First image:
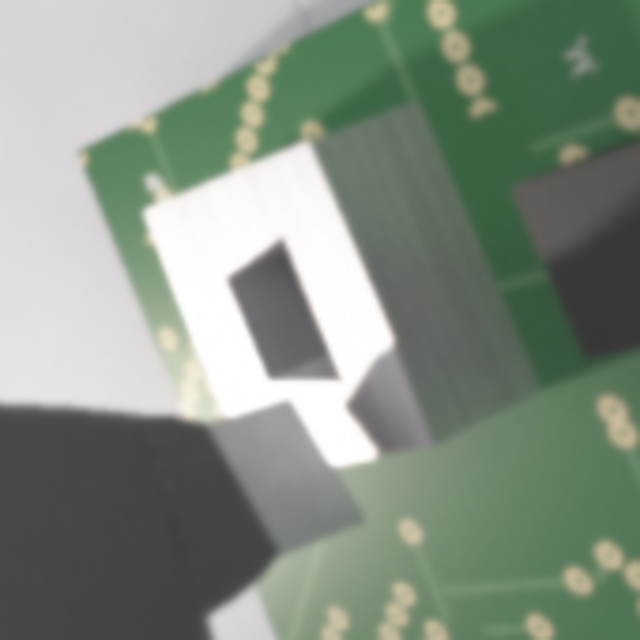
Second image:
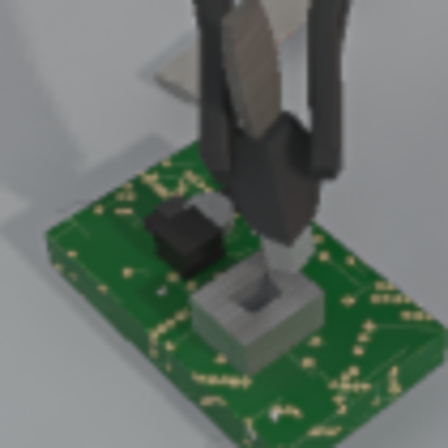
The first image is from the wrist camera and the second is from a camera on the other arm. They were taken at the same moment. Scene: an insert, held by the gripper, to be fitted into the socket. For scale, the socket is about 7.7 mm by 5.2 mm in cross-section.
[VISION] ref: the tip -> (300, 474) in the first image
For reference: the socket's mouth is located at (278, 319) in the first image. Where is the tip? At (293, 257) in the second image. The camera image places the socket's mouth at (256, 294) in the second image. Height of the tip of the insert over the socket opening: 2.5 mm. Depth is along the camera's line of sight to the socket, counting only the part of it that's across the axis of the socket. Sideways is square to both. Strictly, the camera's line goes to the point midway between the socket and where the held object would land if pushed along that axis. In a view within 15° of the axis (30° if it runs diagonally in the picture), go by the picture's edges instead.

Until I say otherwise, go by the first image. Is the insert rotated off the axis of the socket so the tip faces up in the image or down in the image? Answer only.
Down

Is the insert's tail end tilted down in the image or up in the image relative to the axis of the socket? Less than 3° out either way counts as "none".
Up

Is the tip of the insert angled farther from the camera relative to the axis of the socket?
Yes

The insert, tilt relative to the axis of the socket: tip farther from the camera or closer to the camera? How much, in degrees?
Farther, 7°

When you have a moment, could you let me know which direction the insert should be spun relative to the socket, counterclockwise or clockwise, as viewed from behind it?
Clockwise

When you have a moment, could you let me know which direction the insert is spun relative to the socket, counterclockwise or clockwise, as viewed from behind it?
Counterclockwise

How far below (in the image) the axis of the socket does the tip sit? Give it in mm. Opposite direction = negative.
+7

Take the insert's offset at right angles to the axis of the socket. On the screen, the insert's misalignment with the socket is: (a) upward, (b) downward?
(b) downward
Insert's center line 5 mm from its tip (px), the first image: (229, 501)
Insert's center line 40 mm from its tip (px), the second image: (247, 44)
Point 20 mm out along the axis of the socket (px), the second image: (253, 198)
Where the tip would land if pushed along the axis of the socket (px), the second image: (293, 269)
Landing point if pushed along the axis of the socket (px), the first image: (336, 456)
